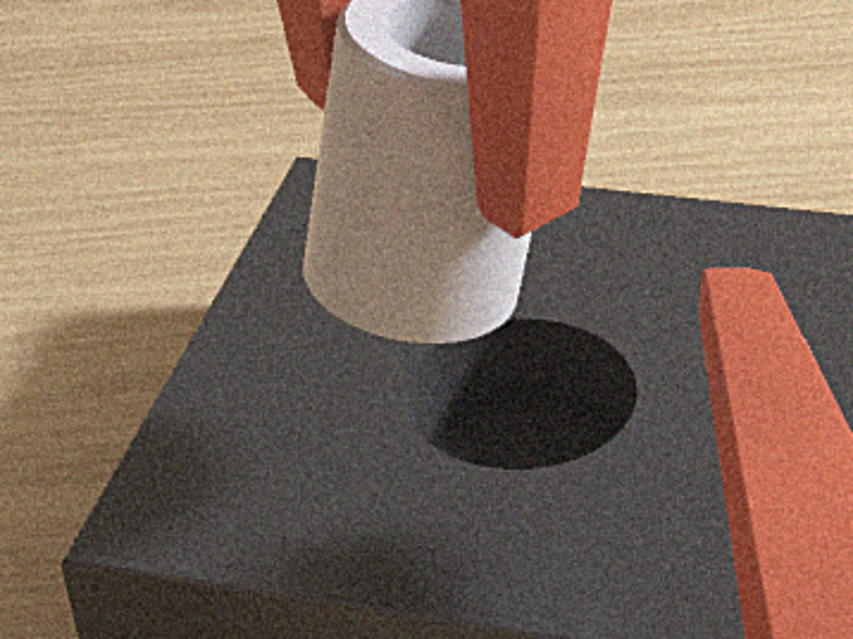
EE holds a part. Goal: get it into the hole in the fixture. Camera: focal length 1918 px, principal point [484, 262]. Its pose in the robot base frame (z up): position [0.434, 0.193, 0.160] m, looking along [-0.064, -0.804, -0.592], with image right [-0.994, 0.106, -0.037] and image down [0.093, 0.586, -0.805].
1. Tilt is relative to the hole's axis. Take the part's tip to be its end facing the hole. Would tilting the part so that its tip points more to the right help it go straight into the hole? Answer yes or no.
yes

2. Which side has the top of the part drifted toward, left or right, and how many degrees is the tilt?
Right, 12°

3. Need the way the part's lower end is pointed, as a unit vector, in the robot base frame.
[0.21, 0.03, -0.98]

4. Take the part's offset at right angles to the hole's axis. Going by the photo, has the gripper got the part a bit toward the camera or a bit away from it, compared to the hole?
A bit toward the camera, 8.0 mm.

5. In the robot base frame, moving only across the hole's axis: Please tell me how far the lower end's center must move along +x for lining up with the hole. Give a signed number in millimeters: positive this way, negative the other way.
-11.3

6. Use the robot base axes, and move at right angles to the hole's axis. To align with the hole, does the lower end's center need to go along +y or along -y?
-y

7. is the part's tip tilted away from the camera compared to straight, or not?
no

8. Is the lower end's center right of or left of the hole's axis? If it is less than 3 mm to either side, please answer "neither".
Left
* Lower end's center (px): [411, 278]
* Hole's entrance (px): [520, 390]
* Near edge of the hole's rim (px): [527, 469]
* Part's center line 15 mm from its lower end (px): [433, 149]
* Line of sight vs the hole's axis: 50°
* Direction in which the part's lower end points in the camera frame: [-0.17, 0.82, 0.54]
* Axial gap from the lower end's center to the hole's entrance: 22.1 mm
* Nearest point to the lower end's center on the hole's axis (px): [514, 226]
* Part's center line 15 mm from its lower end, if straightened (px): [401, 152]
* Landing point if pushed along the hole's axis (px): [423, 443]
